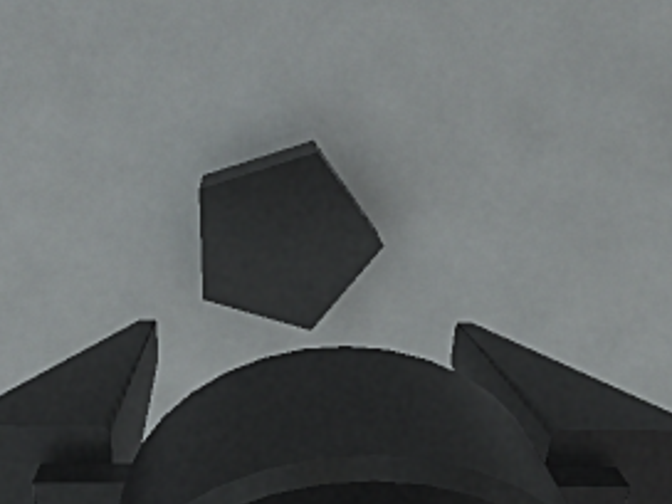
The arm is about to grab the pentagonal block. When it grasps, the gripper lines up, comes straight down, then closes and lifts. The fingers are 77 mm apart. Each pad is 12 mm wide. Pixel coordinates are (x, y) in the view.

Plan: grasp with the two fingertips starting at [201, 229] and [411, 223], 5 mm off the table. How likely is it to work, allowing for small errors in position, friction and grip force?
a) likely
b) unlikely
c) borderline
c
